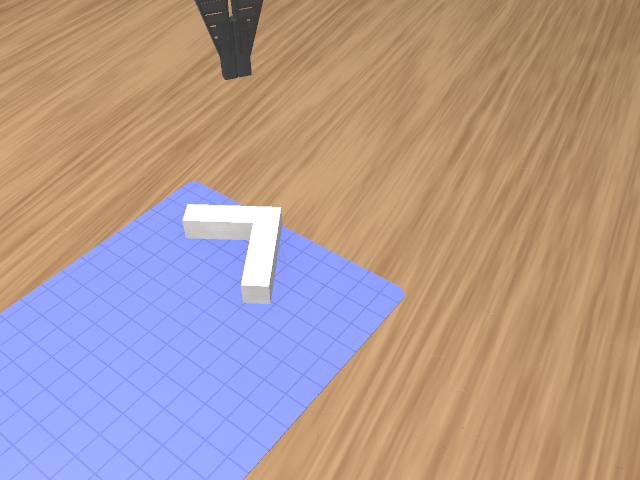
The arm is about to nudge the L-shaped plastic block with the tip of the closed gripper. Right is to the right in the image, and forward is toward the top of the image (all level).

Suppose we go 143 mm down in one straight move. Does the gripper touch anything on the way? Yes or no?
Yes
